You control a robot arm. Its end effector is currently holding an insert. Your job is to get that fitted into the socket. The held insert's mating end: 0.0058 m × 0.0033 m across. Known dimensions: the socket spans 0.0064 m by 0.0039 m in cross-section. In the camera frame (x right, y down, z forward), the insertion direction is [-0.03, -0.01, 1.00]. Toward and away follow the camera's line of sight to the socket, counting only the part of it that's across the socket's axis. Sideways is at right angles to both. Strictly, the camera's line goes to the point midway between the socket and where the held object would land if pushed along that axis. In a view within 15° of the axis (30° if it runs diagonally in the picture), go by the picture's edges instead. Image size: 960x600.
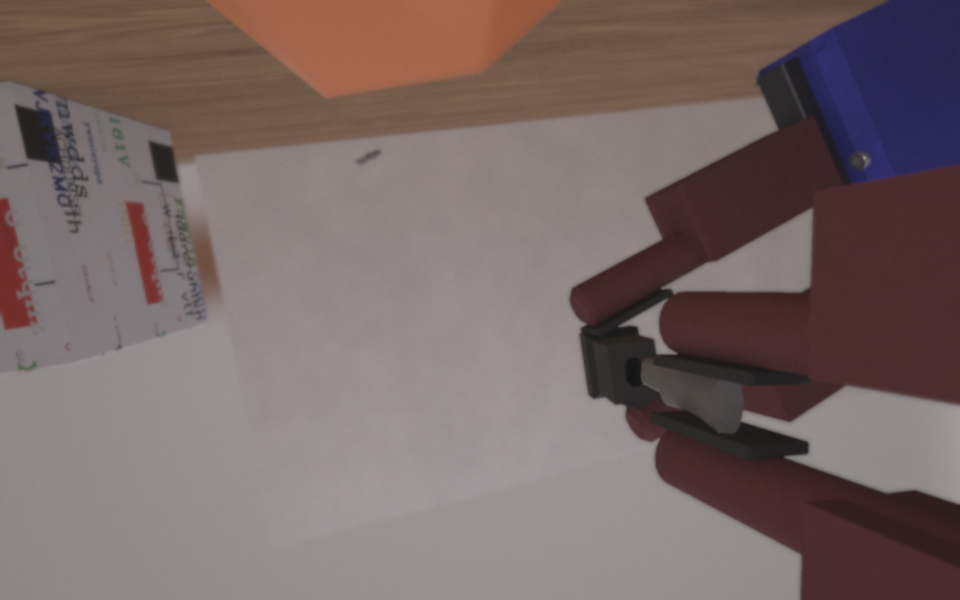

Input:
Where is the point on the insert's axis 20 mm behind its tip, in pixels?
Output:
[685, 387]

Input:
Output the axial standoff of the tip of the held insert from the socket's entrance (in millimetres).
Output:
6.0

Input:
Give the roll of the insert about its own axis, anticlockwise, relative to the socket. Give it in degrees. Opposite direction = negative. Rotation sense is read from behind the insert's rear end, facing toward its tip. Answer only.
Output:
-10

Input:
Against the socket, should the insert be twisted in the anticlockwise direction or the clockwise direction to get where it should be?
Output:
anticlockwise

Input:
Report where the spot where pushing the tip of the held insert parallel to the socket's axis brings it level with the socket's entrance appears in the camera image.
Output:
[639, 367]

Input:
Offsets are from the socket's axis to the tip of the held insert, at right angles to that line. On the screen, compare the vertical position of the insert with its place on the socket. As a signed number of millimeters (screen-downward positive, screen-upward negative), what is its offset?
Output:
-1.3 mm

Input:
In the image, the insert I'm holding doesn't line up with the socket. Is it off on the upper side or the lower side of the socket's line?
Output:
upper

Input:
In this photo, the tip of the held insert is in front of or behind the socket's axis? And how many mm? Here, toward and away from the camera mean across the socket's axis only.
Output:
0.6 mm behind

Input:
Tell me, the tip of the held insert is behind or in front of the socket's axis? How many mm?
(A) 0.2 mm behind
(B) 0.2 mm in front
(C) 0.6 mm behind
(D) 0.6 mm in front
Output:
C

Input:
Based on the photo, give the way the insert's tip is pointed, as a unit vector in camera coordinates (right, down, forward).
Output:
[-0.03, -0.01, 1.00]

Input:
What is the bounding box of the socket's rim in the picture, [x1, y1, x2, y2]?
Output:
[625, 357, 644, 386]

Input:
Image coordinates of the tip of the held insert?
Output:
[648, 371]

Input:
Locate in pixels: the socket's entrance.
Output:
[635, 372]

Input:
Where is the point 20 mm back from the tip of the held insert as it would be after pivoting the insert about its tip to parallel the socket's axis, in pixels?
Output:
[685, 387]
